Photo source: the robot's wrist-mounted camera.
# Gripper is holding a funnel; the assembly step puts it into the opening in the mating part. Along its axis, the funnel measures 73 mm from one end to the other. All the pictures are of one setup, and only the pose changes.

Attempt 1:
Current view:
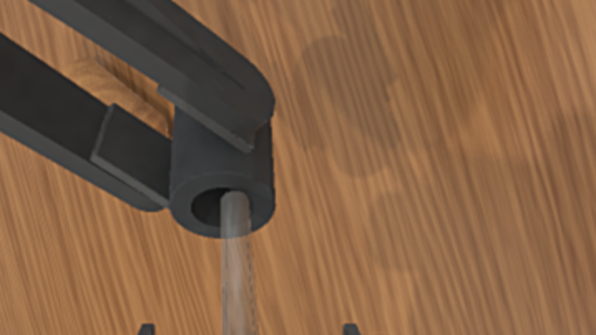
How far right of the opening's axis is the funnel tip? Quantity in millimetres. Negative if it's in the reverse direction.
2.5

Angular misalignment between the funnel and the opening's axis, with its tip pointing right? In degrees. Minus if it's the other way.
-1
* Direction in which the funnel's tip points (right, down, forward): [-0.04, -0.81, 0.58]

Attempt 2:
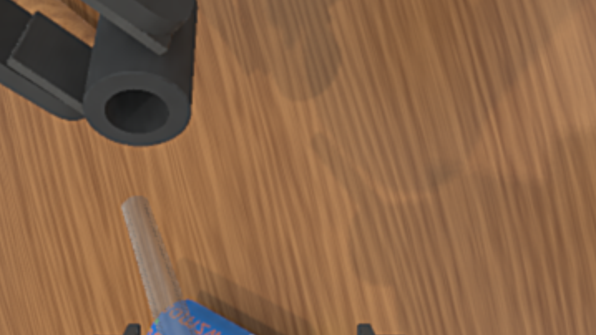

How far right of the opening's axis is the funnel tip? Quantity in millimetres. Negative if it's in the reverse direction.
1.7

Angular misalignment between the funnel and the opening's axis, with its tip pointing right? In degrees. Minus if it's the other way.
-18
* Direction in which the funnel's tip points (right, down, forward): [-0.32, -0.79, 0.53]

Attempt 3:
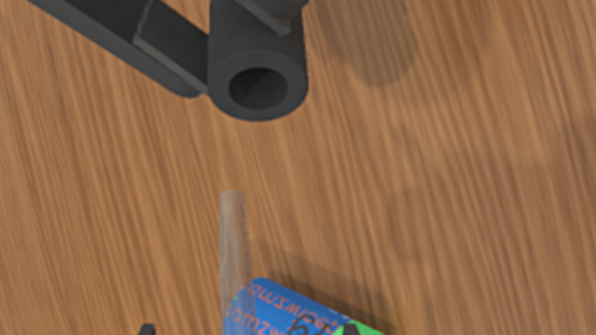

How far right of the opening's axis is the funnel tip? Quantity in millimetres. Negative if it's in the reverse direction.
-5.7

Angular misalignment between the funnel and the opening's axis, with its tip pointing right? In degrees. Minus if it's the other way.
-2
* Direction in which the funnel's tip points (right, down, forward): [-0.05, -0.82, 0.57]
